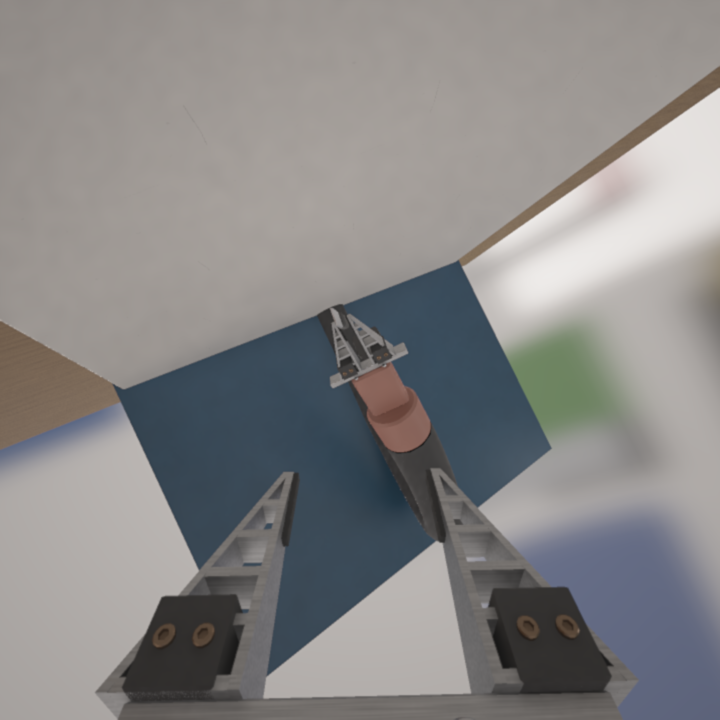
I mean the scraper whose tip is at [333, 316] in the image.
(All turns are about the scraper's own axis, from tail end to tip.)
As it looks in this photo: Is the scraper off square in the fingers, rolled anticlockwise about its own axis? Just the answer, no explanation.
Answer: No
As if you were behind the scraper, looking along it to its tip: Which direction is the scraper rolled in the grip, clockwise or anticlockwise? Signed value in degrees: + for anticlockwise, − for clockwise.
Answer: 6
